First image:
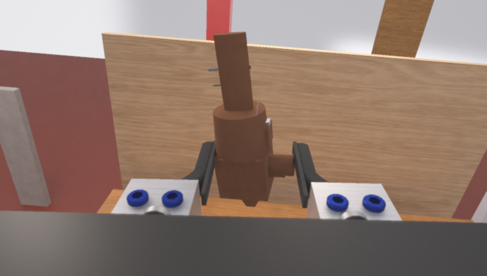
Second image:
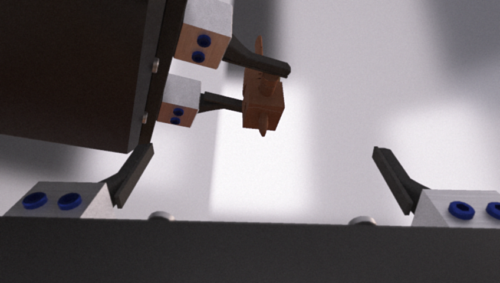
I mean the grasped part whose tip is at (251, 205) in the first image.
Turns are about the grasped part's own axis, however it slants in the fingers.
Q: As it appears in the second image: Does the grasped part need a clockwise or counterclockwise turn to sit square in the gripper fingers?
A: Clockwise

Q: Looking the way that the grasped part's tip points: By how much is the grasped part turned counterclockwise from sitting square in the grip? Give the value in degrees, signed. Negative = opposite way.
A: -11.3

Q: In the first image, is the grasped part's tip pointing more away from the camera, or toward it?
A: Away

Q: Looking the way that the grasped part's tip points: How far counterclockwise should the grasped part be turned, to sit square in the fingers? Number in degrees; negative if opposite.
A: 11.3
